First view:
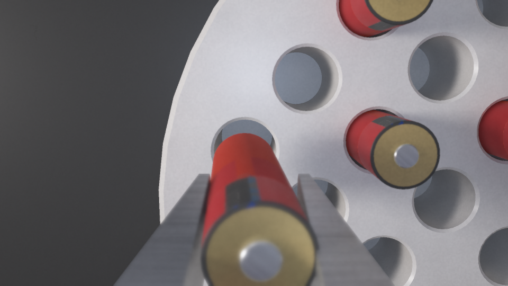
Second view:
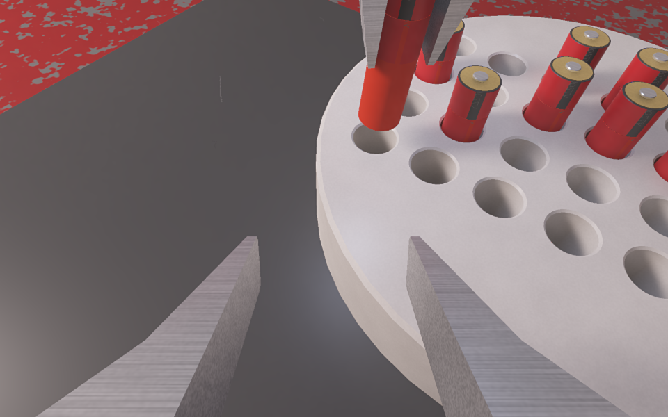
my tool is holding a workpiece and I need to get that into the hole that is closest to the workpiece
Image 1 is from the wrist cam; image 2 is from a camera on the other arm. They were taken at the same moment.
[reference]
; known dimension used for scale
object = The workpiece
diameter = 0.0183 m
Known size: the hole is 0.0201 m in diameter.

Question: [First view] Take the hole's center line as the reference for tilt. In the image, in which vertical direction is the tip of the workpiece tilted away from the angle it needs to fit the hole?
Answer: Up

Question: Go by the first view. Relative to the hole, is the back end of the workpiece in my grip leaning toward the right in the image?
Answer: Yes

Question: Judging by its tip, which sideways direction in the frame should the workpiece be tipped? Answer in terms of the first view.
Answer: Right

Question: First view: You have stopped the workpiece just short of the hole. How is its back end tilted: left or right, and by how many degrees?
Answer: Right, 3°

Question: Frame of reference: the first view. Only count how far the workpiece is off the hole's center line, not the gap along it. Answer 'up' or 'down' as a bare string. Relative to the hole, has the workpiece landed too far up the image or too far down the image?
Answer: down

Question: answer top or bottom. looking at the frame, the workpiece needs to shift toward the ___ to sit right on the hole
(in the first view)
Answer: top
